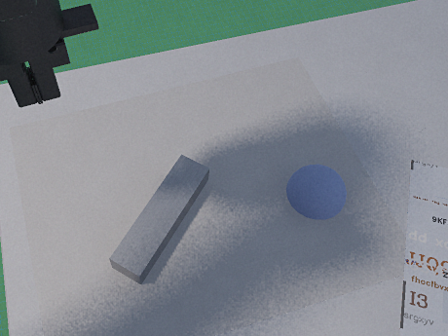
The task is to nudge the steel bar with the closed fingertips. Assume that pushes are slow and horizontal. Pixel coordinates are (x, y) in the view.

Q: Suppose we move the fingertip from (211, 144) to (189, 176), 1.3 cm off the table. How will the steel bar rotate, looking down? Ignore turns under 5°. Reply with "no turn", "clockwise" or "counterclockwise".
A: no turn
